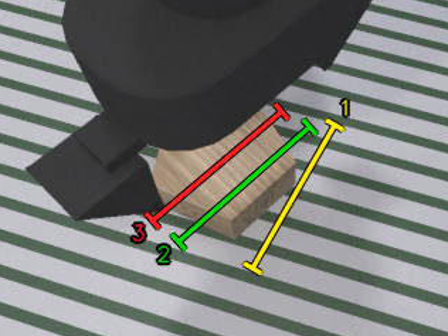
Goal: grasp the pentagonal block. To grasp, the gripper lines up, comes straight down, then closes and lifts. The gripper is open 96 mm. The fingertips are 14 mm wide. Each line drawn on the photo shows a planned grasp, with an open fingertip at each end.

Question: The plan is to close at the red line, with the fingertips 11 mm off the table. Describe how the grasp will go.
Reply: It's held firmly, and lifts cleanly.
